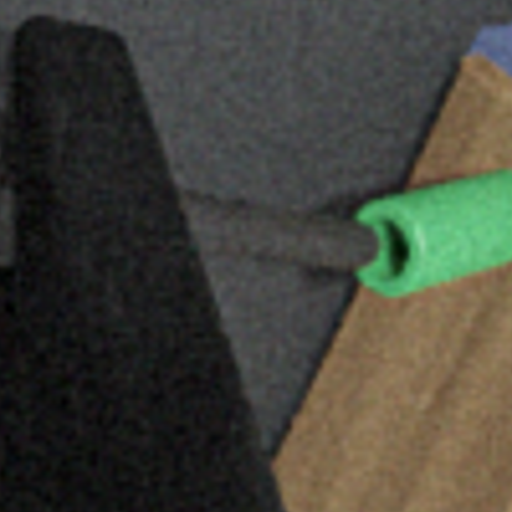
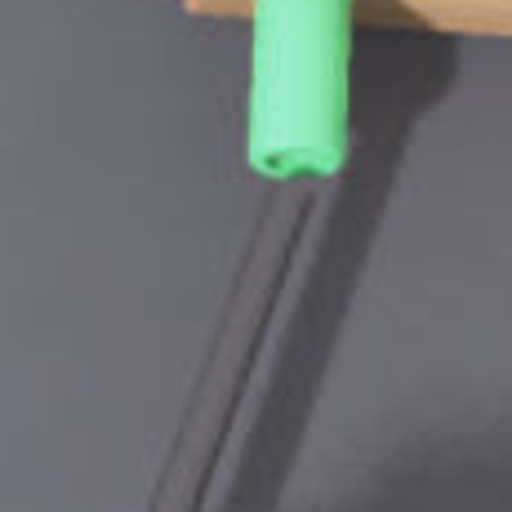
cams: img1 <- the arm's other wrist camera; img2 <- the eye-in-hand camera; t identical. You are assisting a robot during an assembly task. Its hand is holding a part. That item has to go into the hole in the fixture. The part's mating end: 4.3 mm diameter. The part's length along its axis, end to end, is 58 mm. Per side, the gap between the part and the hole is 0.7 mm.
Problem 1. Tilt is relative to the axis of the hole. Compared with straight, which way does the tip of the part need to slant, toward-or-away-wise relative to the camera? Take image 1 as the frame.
Toward the camera

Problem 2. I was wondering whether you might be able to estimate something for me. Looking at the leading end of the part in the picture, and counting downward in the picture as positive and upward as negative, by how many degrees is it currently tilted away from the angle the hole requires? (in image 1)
+11°

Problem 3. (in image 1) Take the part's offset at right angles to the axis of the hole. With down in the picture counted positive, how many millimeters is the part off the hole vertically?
-1 mm

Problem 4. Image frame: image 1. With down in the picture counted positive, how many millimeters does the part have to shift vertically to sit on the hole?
1 mm

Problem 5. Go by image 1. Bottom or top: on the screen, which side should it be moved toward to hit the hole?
bottom
